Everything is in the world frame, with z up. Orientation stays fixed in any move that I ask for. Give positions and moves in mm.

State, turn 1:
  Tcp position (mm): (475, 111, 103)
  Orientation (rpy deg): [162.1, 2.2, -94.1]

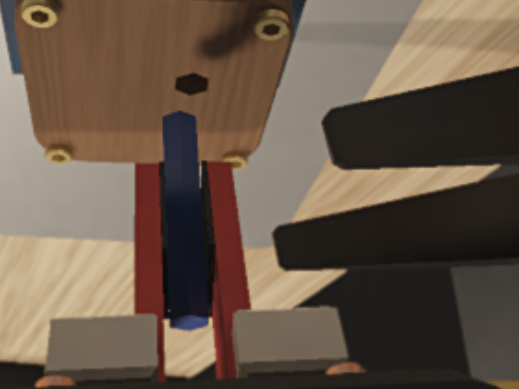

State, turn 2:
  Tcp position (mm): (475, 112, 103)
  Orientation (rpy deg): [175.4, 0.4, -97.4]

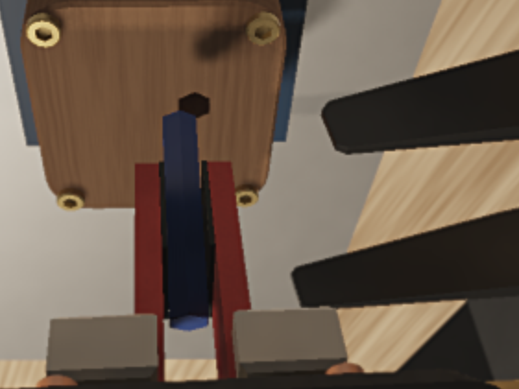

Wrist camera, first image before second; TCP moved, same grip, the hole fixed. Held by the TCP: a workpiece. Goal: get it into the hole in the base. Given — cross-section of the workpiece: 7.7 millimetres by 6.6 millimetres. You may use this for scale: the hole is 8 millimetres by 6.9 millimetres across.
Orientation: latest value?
[175.4, 0.4, -97.4]
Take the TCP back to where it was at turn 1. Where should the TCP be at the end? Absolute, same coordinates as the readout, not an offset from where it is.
(475, 111, 103)
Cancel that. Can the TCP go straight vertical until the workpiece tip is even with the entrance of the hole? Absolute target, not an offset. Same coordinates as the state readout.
(475, 112, 90)
